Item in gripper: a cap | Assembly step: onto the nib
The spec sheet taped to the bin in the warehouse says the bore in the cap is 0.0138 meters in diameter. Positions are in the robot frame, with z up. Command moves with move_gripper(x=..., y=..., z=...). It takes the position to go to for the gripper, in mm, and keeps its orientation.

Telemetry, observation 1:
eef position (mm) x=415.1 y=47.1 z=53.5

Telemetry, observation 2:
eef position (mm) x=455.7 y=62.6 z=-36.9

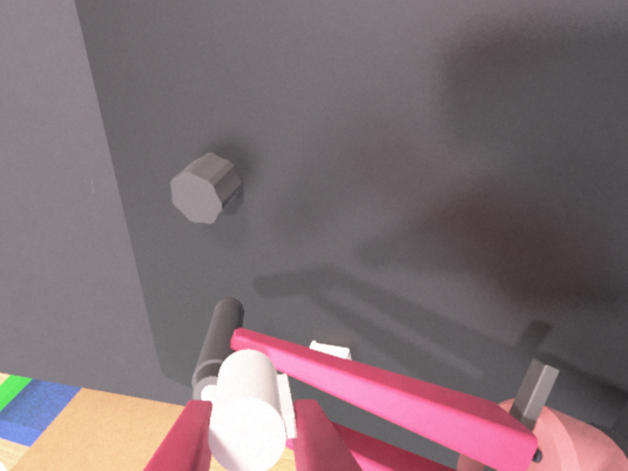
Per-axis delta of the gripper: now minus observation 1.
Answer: x=40.6 y=15.5 z=-90.4
